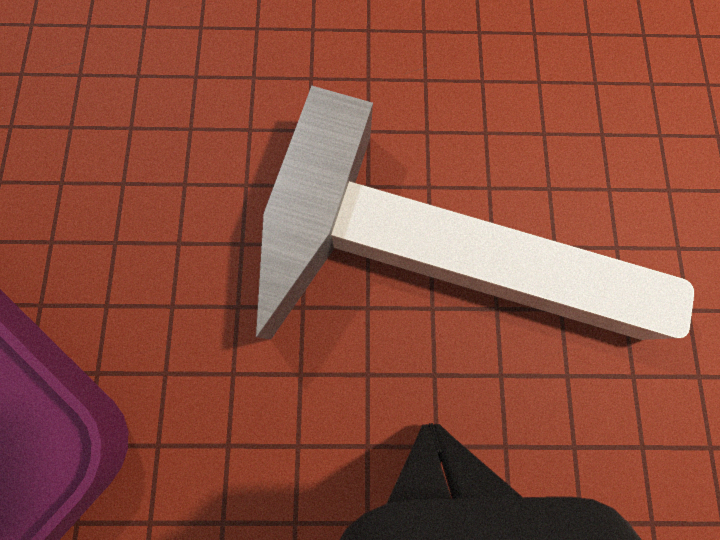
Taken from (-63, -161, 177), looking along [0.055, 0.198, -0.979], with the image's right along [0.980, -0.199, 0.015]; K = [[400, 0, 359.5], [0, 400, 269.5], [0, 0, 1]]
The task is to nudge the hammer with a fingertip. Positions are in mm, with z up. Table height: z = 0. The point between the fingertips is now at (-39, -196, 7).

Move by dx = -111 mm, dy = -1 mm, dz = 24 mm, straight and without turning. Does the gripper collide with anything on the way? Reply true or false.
false
